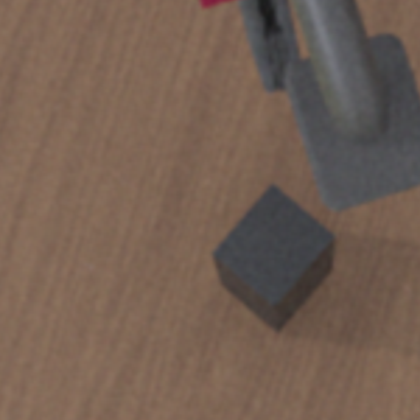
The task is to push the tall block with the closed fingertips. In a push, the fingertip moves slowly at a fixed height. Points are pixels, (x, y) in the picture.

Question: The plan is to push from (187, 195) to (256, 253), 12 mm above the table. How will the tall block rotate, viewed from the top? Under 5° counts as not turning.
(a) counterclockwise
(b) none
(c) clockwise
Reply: b
